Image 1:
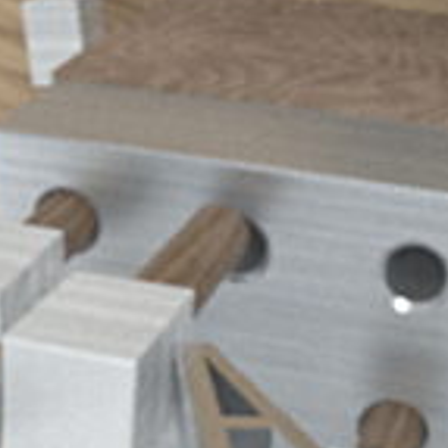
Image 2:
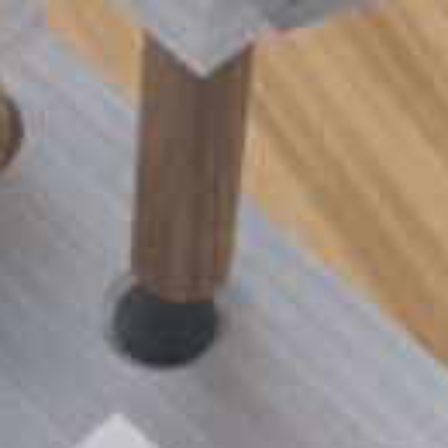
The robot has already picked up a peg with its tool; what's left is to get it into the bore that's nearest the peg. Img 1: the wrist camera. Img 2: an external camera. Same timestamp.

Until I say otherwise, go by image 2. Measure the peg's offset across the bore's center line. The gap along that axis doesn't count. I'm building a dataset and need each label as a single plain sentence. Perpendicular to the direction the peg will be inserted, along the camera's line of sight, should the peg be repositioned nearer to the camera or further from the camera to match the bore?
It should be repositioned nearer to the camera.
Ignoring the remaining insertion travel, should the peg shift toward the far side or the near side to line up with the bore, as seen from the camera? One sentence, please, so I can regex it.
It should shift toward the near side.
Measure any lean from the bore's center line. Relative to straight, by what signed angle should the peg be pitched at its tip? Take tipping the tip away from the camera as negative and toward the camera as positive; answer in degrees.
-2.6°
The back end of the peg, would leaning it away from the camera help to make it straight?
No
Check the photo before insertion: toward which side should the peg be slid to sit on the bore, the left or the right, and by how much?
The left, 2.7 mm
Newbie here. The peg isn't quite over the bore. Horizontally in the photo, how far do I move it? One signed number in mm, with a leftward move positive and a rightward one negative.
+2.7 mm
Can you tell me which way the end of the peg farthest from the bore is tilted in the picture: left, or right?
Right
